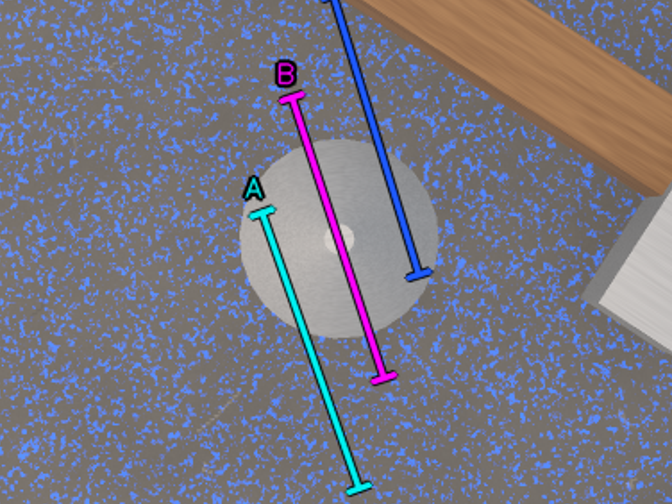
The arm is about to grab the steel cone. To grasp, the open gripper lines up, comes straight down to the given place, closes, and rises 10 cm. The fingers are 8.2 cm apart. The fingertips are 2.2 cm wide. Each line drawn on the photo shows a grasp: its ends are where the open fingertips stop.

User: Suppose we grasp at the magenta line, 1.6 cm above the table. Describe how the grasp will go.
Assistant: It slips out of the fingers as they lift.
